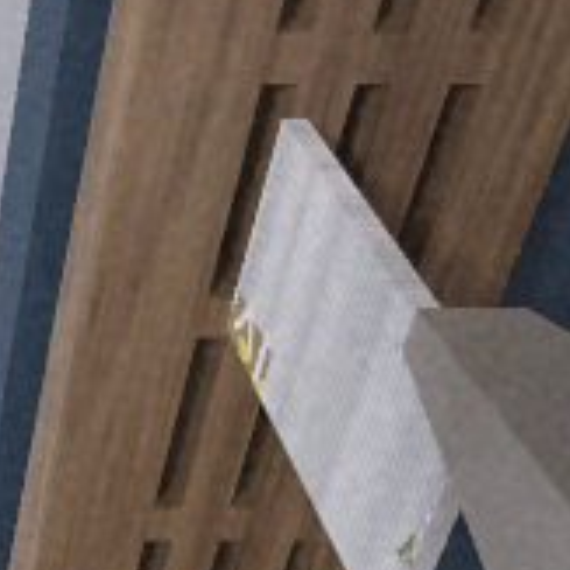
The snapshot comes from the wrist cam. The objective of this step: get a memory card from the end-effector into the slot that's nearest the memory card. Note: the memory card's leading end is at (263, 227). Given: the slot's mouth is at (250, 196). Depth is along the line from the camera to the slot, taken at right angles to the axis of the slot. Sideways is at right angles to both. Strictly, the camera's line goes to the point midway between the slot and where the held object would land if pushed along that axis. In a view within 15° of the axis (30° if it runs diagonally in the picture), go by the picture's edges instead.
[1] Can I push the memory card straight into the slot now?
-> Yes. It's lined up and straight, so guide it straight in.
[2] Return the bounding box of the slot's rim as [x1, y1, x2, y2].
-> [207, 83, 298, 298]
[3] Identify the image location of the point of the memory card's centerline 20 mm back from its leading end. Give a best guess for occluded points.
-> (362, 395)
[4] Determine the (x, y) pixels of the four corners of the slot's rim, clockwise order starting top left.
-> (262, 83), (298, 83), (239, 298), (207, 298)
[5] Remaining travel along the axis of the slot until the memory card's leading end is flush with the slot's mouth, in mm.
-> 5 mm
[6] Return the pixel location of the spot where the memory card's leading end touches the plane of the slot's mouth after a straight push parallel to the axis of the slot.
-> (245, 195)
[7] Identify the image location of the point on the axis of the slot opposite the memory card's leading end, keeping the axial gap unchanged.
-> (269, 227)
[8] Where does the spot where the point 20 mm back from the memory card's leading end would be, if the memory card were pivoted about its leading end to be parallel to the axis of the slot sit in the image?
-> (362, 395)
